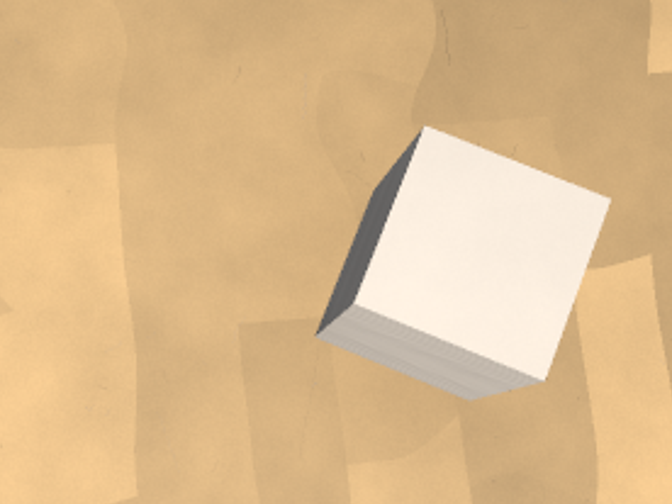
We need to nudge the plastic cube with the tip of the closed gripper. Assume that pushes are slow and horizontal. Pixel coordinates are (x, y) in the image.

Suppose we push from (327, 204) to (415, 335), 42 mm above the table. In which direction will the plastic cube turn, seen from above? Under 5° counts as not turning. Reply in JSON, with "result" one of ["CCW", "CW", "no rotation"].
{"result": "CCW"}
